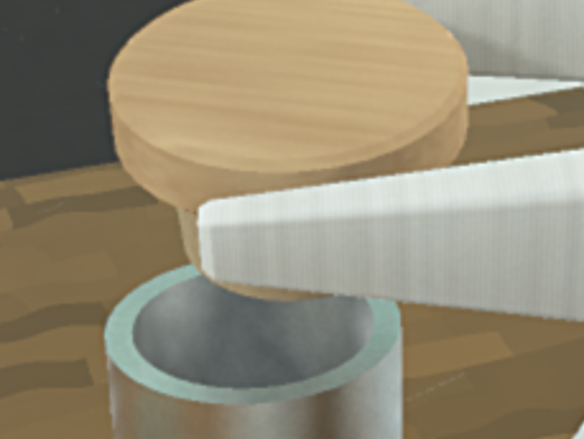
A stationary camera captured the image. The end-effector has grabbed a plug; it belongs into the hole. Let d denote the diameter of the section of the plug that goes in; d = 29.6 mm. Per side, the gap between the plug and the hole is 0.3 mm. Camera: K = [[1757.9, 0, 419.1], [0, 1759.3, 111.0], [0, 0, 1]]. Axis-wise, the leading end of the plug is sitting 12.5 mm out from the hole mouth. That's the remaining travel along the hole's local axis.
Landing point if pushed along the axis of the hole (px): [300, 318]
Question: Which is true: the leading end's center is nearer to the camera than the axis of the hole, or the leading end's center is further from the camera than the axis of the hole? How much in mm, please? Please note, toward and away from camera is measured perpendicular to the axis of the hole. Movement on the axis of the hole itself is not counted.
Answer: 0.6 mm further
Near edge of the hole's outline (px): [255, 388]
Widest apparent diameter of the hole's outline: 242 px
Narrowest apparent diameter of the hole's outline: 121 px
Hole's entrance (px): [253, 323]
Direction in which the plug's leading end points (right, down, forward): [0.00, 0.84, 0.54]
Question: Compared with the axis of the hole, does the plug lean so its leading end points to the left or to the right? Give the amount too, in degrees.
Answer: 1° right
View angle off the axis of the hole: 60°
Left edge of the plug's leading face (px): [183, 236]
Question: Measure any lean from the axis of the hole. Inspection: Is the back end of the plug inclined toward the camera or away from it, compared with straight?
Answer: The back end is inclined 9° toward the camera.
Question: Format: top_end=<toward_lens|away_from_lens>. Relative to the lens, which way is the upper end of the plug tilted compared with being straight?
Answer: top_end=toward_lens
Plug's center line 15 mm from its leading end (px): [292, 127]
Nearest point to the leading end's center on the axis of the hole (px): [249, 234]
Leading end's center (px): [297, 229]
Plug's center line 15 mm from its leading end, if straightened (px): [293, 117]
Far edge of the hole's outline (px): [252, 266]
